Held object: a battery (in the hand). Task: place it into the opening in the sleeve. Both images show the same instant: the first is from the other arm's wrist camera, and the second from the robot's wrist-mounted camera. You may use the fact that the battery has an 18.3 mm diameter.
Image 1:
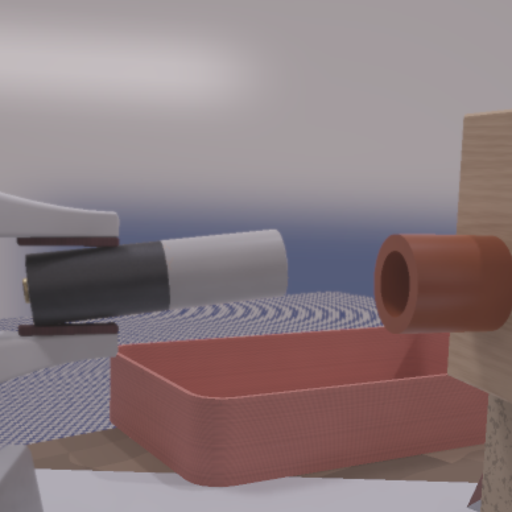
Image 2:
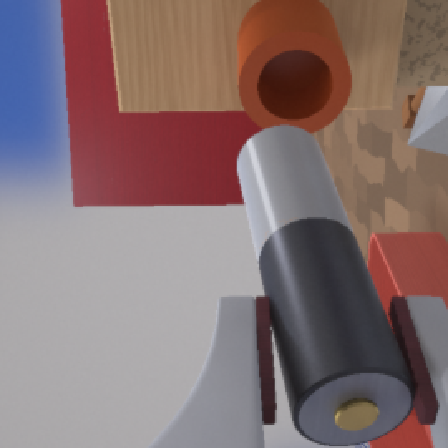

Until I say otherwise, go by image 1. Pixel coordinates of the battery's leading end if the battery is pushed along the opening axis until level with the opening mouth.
(392, 263)
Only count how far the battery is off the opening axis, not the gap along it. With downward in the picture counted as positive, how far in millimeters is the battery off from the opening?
-6 mm
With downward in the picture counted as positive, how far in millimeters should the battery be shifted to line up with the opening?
+6 mm
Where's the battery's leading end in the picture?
(279, 262)
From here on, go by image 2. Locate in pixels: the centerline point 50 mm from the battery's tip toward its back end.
(331, 333)
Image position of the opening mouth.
(295, 86)
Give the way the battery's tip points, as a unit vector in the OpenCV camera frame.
[-0.12, -0.63, 0.77]
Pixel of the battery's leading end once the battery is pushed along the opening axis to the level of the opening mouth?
(272, 94)
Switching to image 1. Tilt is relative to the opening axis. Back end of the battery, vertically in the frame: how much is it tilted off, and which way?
6.2°, down
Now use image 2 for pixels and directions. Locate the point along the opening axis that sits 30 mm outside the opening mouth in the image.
(305, 144)
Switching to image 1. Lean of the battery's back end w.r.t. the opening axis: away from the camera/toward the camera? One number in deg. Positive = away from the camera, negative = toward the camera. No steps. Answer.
4.3
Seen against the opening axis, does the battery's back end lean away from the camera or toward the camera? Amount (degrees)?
Away, 4.3°
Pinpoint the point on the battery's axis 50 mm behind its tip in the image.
(90, 283)
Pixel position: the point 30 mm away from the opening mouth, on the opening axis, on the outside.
(294, 284)
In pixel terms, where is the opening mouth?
(394, 284)
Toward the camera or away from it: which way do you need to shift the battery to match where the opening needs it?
Toward
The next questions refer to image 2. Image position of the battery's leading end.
(279, 161)
